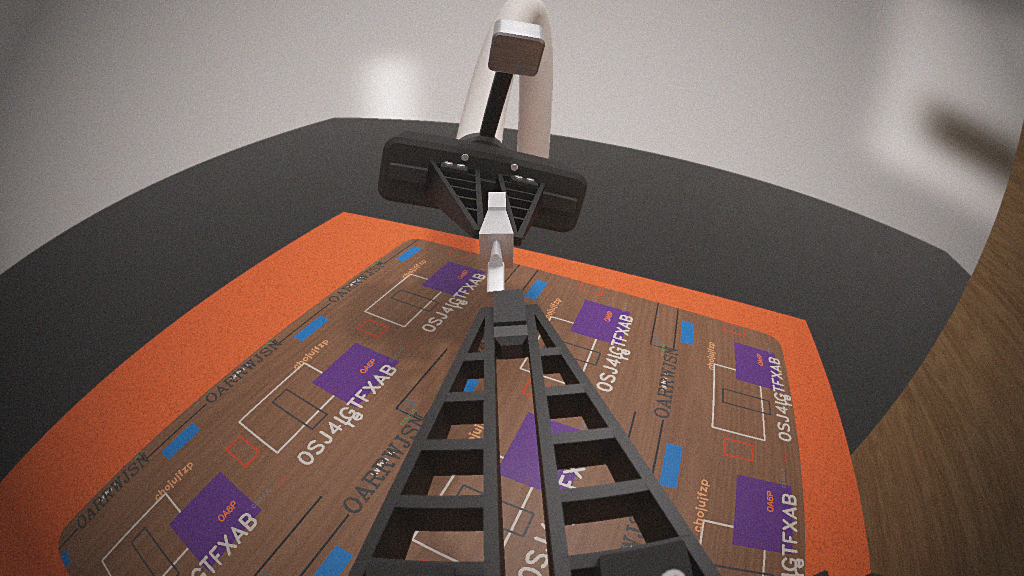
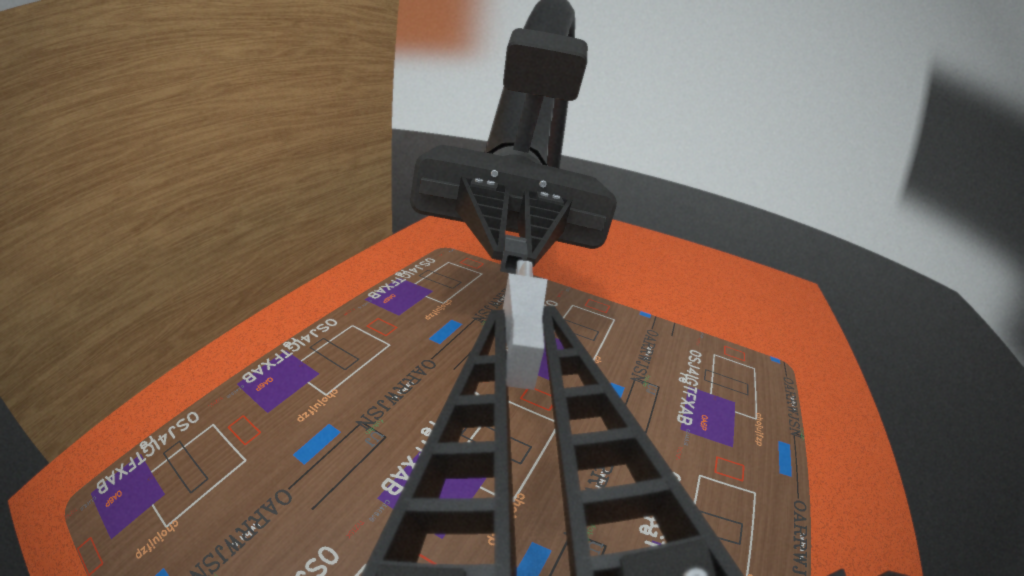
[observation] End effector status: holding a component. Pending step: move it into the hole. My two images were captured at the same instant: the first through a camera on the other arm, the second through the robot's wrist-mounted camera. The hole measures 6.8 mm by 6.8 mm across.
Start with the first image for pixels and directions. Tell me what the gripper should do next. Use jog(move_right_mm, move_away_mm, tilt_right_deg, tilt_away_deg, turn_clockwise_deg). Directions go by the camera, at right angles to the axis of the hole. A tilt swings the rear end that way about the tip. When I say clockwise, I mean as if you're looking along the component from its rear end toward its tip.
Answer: jog(4.5, -0.3, -2, 1, 3)

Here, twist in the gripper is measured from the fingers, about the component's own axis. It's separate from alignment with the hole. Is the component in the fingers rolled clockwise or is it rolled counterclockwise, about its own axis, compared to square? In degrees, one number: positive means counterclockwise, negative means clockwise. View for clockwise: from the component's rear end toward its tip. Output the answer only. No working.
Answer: -14
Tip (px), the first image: [495, 298]
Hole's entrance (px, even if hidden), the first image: [508, 301]
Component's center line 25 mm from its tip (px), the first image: [496, 257]
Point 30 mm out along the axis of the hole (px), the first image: [505, 253]
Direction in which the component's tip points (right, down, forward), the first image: [0.02, 0.63, -0.78]
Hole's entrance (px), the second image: [513, 263]
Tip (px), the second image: [524, 267]
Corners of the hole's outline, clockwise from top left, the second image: [507, 254], [523, 257], [519, 271], [504, 268]
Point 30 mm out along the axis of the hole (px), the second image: [513, 294]
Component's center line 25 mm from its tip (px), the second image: [524, 292]
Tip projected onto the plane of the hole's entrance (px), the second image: [523, 265]
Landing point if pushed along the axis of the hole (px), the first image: [495, 302]

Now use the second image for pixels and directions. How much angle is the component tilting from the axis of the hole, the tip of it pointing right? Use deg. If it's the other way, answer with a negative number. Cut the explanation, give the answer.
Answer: +1

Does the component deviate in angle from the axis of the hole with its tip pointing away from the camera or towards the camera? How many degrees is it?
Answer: 1 degree away
